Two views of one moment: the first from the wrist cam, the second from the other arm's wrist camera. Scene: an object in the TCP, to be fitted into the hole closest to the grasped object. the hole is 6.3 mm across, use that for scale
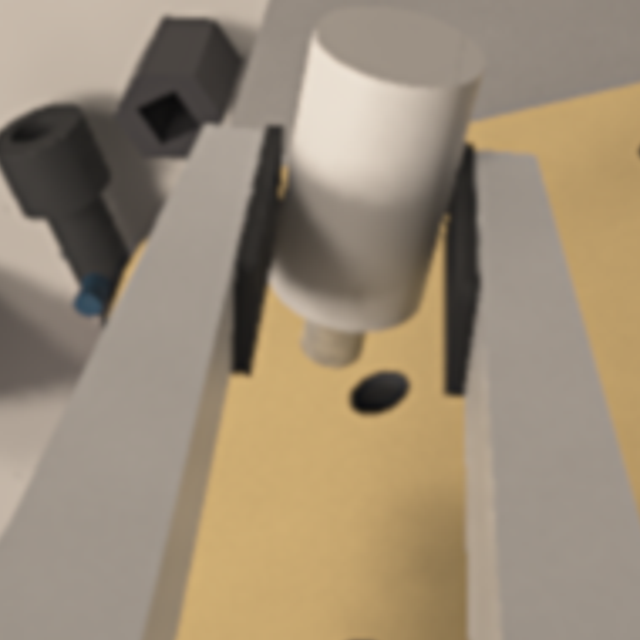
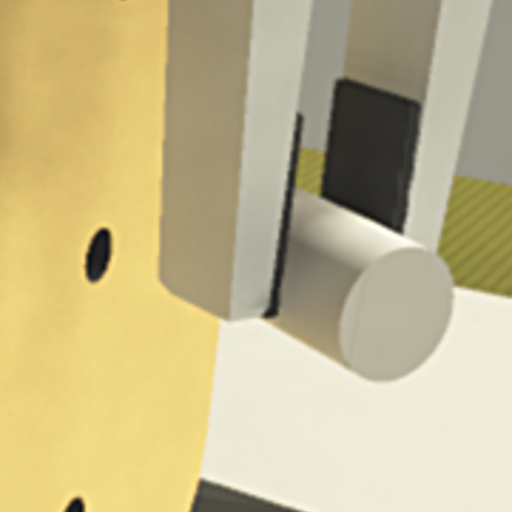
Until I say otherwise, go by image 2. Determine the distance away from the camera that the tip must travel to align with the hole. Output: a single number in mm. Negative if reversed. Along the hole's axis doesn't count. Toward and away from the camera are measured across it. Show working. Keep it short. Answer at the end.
Image 2: tip at [207, 214], hole at [98, 255]
Image 1: tip at [330, 348], hole at [378, 392]
Let g be the gap along the axis, d the offset away from image 2's camera, and s the offset downward in image 2
s ≈ -6.9 mm
In image 2 it looks 10.0 mm out along the axis: 0.9 g + 0.44 d + 0.01 s = 10.0
In image 1 it looks -2.4 mm across the axis (right is positive): -0.82 d + 0.58 s = -2.4
Solving: g = 12.1 mm, d = -2.0 mm
Answer: 2.0

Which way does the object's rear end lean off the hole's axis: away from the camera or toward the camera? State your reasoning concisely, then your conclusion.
If it were straight, the object would be seen about 67° from end-on
It's seen about 40° from end-on
Its rear end leans 67 - 40 = 27° toward the camera, so its tip points away from the camera
Answer: Toward

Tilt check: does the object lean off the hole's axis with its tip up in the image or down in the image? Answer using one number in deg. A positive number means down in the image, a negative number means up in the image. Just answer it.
-10
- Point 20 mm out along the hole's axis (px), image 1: [311, 229]
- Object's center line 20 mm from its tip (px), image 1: [374, 156]
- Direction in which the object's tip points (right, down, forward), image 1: [-0.17, 0.85, 0.49]
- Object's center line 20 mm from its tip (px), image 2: [327, 278]
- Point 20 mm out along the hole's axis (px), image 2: [268, 297]
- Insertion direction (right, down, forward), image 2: [-0.82, -0.18, 0.55]
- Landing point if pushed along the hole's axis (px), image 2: [105, 191]
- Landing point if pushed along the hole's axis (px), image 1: [372, 446]
